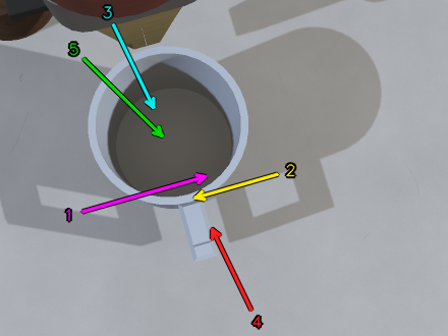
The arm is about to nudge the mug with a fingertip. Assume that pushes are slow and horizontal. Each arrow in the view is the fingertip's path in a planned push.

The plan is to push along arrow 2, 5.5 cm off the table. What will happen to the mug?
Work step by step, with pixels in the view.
The push goes from [277, 174] to [195, 197].
In the view, it goes mostly left.
The center of mass is at [174, 148]. Projected to the push's height, it's at [173, 144].
The push's line passes below the center of mass.
Pushing left, below the center of mass, turns it clockwise.
Answer: It slides, and turns clockwise by about 30° (seen from above).
